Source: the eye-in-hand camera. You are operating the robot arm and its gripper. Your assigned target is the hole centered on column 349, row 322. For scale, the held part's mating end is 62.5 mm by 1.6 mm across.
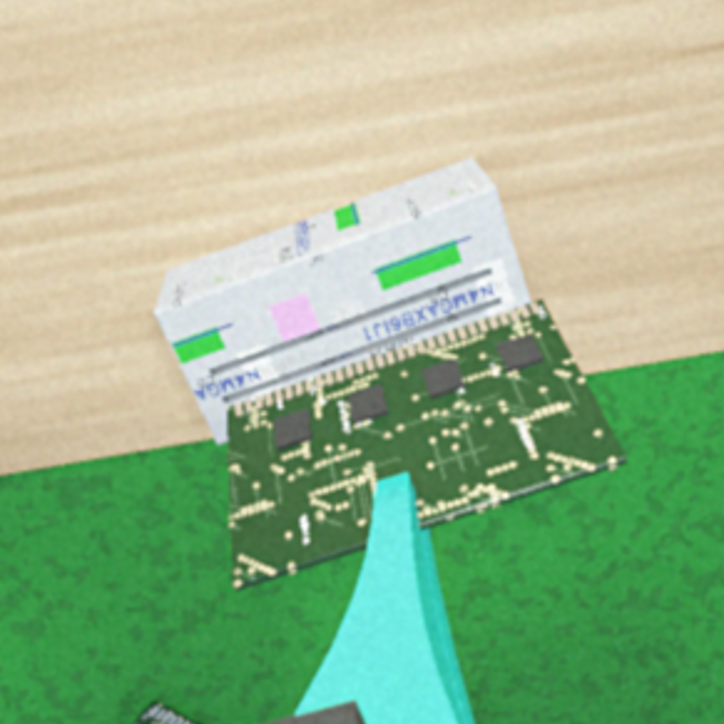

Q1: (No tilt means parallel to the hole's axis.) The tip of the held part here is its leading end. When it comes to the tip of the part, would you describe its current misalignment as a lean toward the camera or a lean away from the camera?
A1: Toward
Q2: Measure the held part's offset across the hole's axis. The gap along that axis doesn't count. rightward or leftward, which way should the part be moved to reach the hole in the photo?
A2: leftward
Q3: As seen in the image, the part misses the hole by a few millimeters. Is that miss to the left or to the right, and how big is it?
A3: To the right, 5.1 mm
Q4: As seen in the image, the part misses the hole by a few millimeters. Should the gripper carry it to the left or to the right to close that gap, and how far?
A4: To the left, 5.1 mm
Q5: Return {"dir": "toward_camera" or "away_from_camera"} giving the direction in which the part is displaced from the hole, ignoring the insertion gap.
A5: {"dir": "toward_camera"}
